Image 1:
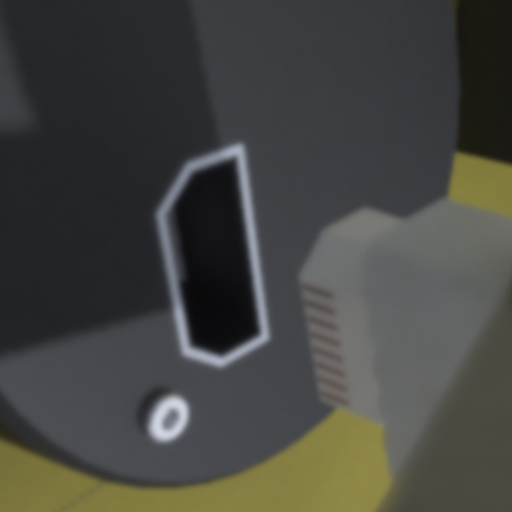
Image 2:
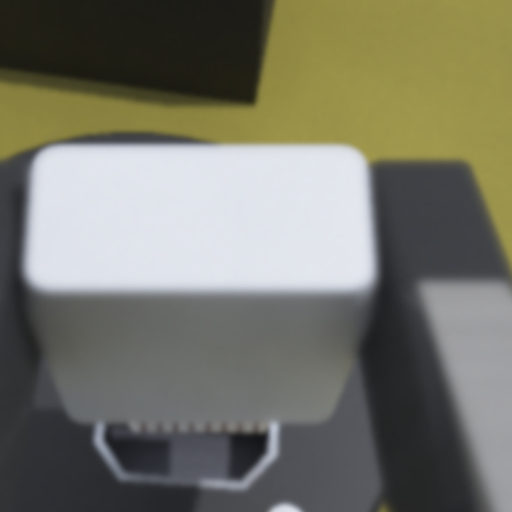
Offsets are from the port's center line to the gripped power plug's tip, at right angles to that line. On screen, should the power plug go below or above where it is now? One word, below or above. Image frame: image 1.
above
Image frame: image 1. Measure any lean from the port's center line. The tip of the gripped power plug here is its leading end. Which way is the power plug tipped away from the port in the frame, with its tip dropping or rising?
rising
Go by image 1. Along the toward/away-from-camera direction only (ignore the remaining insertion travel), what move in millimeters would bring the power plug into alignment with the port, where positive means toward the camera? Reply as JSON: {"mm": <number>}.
{"mm": 1.2}
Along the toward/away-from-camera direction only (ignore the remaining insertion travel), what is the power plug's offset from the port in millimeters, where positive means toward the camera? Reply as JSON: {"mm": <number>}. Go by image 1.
{"mm": -1.2}
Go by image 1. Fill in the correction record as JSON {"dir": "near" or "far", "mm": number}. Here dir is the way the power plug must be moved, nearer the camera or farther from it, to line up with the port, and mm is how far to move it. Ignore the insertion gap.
{"dir": "near", "mm": 1.2}
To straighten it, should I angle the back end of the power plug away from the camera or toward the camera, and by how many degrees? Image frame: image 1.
Away from the camera, 3 degrees
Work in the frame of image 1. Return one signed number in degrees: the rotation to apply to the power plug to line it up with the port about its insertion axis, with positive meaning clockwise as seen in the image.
4
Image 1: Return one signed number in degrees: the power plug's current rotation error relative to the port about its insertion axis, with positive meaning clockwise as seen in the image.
-4
